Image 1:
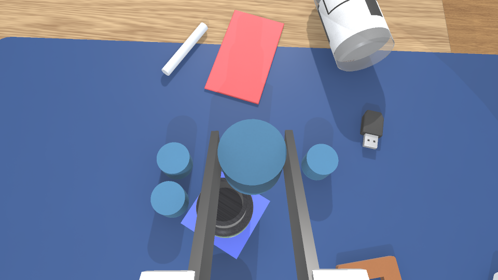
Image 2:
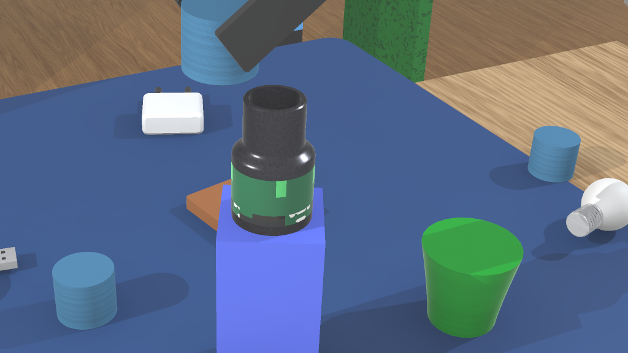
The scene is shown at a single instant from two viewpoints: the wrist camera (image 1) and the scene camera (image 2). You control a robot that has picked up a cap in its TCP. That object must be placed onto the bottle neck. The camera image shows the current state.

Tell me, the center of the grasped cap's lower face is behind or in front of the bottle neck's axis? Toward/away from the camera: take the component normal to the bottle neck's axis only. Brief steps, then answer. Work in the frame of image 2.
Bottom at (220, 67), bottle neck at (275, 97)
Gap along the axis ≈ 9.1 mm
Pushed straight on, it lands at (220, 91)
Its miss has a component of 5.2 px away from the viewer
Scale that way ≈ 1.24 px/mm
Offset = 5.2 / 1.24 = 4.2 mm
=> behind
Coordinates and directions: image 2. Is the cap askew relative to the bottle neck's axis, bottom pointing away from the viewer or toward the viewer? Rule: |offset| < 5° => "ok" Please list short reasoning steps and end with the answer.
If it were straight, the cap would be seen about 66° from end-on
It's seen about 63° from end-on
Its rear end leans 66 - 63 = 3° toward the viewer, so its bottom points away from the viewer
=> ok
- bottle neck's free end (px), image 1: (223, 201)
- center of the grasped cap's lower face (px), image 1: (252, 165)
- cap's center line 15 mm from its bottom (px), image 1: (252, 156)
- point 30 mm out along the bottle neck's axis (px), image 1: (220, 190)
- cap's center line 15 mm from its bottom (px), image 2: (220, 28)
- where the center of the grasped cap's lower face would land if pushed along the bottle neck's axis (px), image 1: (251, 170)
